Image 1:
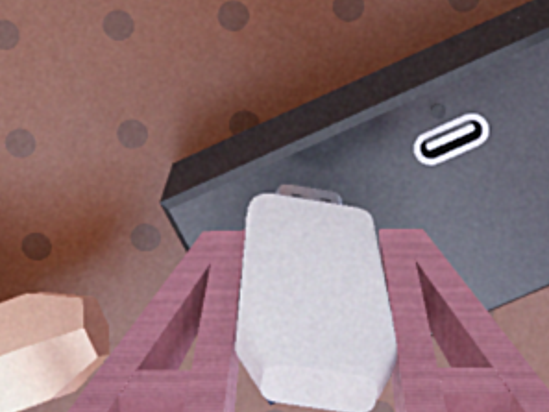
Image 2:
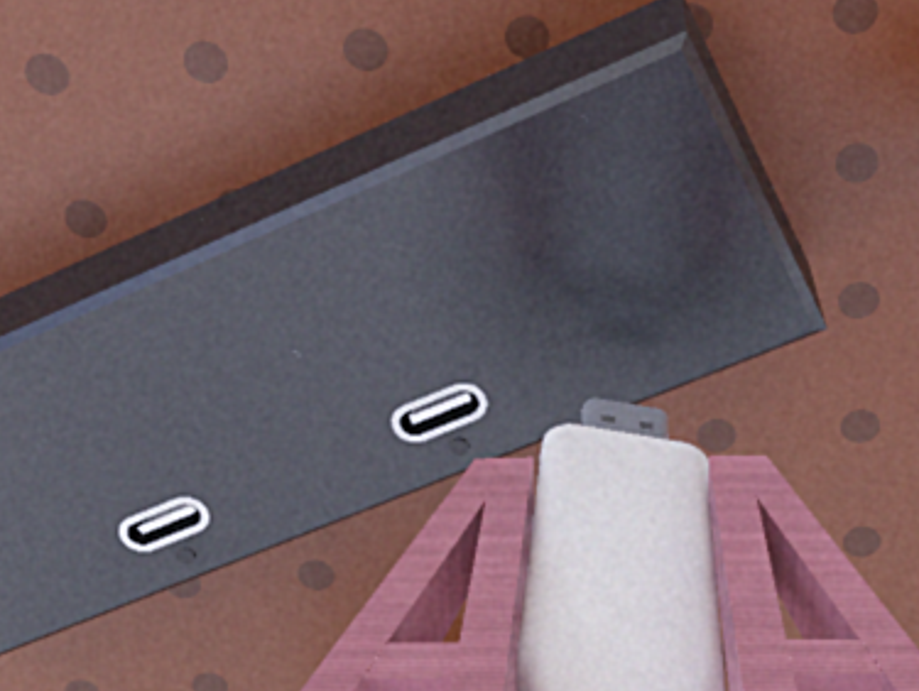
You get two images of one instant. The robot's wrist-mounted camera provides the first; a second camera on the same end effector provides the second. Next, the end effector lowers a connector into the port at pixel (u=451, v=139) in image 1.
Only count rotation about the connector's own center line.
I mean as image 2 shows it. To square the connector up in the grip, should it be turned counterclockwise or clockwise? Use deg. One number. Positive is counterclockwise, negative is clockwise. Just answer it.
11
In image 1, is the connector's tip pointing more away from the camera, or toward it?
Away
